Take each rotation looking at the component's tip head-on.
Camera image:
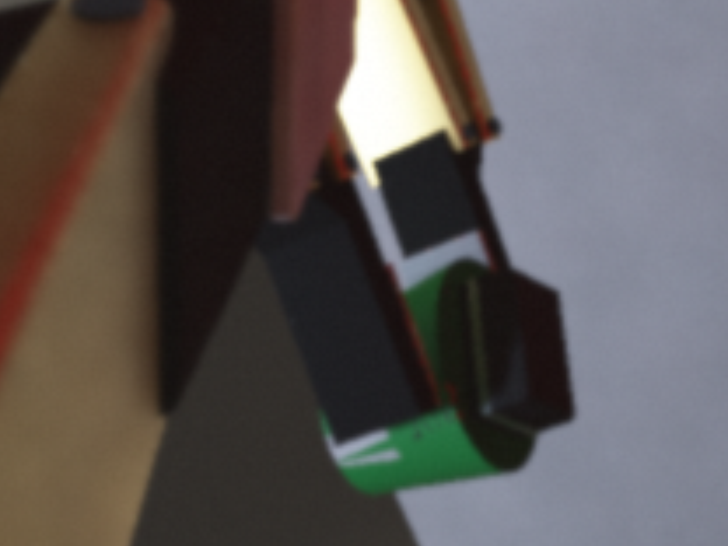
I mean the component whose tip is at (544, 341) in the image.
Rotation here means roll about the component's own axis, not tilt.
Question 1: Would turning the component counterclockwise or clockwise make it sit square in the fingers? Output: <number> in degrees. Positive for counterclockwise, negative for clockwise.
28
